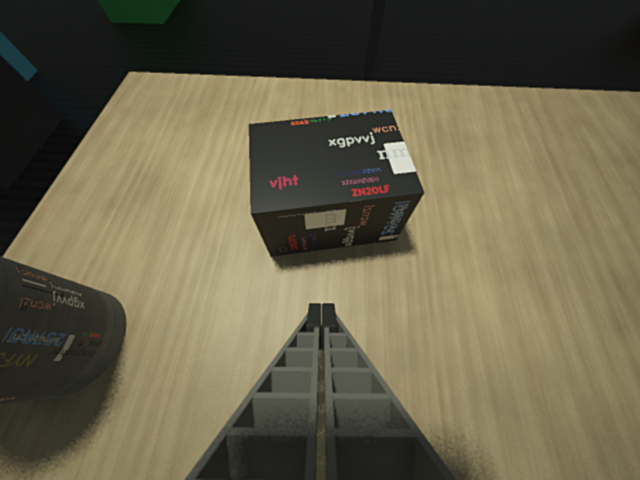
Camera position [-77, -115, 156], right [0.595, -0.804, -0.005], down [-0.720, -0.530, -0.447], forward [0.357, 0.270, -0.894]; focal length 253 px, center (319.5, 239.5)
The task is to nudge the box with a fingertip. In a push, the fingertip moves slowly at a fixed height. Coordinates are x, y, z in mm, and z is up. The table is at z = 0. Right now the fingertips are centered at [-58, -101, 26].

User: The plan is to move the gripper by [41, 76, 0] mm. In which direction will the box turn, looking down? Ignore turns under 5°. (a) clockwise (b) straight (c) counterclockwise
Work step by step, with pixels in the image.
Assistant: The push goes from [321, 313] to [264, 187].
In the image, it goes mostly up.
The center of mass is at [328, 186].
The push's line passes left of the center of mass.
Pushing up, left of the center of mass, turns it clockwise.
Answer: a
